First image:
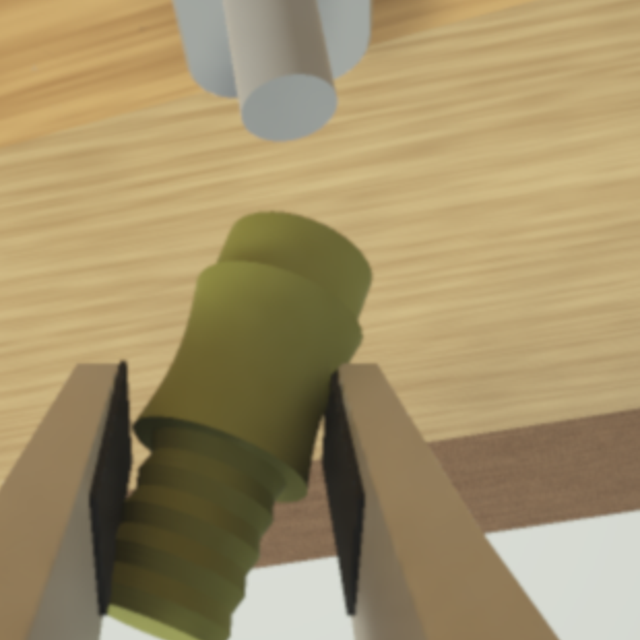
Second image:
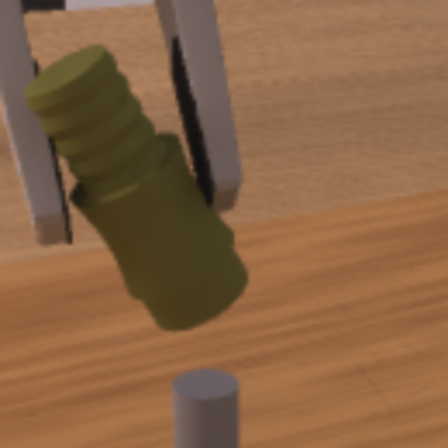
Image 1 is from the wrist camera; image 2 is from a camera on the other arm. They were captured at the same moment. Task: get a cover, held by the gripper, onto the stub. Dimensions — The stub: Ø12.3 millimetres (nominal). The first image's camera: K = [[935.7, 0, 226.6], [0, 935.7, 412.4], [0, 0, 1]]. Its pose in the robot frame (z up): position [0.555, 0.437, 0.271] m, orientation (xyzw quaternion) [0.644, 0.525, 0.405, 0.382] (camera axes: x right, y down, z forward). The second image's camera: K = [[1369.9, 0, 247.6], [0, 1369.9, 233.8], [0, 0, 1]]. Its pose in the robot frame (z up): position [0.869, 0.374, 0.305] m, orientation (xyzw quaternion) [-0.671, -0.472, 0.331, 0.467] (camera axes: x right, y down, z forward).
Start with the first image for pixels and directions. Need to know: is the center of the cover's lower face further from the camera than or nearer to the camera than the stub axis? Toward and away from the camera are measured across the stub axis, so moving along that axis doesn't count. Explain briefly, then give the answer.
The first image: leading end at [300, 257], stub at [289, 109]
The second image: leading end at [202, 298], stub at [205, 383]
Let g be the gap along the axis, d the offset away from the first image's camera, and s the offset to the right in the first image
s ≈ -1.9 mm
In the first image it looks 17.4 mm out along the axis: 0.77 g + 0.64 d + 0.01 s = 17.4
In the second image it looks 15.0 mm out along the axis: 0.9 g - 0.42 d + 0.16 s = 15.0
Solving: g = 19.0 mm, d = 4.3 mm
Answer: Further
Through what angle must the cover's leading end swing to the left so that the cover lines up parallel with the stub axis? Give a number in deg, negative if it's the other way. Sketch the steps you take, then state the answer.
Leading end at [300, 257]
30 mm back along its center line: [213, 475]
If it were straight, that would be at [341, 487]
The difference has a component of 123.1 px to the left
At about 8.92 px/mm, that's 123.1 / 8.92 = 13.8 mm
Its tail end leans asin(13.8 / 30) = 27° that way, so its leading end points to the right
Answer: 27
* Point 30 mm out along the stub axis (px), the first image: [327, 317]
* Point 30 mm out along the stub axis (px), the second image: [203, 231]
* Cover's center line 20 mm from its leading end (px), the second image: [148, 208]
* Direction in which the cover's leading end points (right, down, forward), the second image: [0.45, 0.79, 0.42]
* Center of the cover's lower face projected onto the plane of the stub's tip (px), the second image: [204, 395]
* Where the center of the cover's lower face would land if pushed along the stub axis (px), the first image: [278, 133]
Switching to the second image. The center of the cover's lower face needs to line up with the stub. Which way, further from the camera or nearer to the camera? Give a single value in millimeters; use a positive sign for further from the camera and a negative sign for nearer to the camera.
4.6
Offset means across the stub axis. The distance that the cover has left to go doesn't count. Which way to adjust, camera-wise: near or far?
Far.
